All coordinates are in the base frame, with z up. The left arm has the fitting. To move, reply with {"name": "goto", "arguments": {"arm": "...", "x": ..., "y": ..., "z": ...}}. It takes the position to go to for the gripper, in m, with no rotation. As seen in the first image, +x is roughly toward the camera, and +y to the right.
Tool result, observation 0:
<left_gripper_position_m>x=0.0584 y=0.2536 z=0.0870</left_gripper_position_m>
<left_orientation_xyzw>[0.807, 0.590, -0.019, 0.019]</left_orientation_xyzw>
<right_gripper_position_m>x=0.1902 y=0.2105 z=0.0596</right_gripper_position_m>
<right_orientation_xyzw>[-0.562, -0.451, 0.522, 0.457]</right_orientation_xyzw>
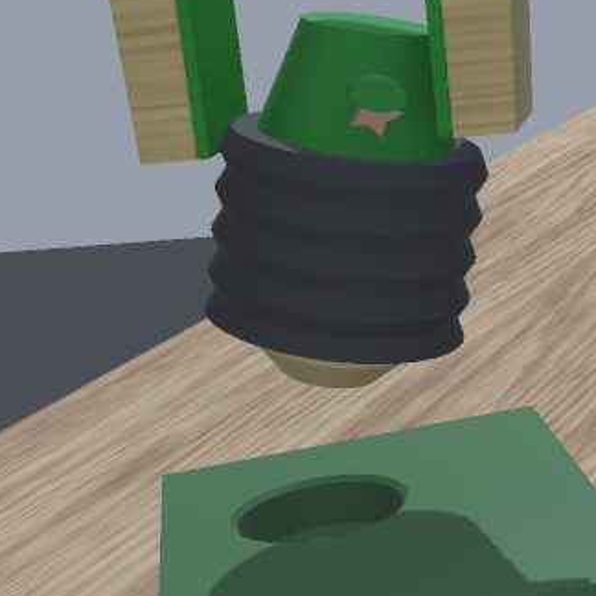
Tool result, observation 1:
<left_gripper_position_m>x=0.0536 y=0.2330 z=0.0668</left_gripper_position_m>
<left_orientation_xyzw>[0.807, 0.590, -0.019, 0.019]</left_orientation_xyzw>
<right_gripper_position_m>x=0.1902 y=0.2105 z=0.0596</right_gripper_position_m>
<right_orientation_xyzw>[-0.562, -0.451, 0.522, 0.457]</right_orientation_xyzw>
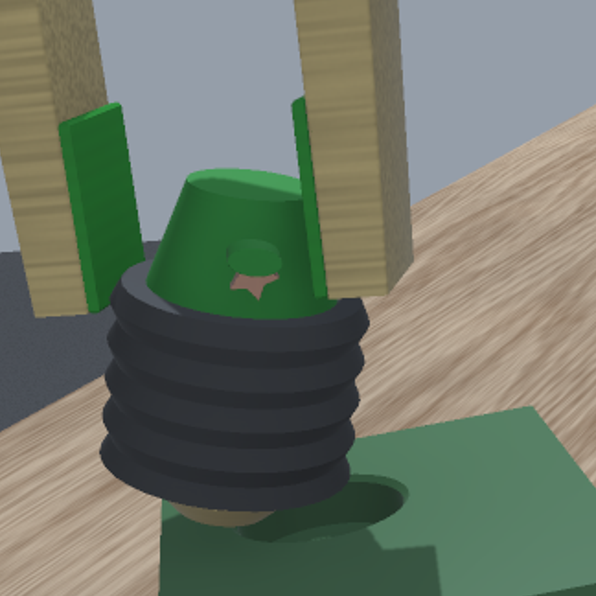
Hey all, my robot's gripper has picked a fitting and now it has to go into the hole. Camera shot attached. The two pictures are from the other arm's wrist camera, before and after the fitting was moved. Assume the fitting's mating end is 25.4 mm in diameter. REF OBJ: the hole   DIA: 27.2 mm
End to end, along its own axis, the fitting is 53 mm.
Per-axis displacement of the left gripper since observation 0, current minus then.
x=-0.0048 y=-0.0206 z=-0.0202
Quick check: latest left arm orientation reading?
[0.807, 0.590, -0.019, 0.019]
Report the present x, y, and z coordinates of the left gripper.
x=0.0536 y=0.2330 z=0.0668
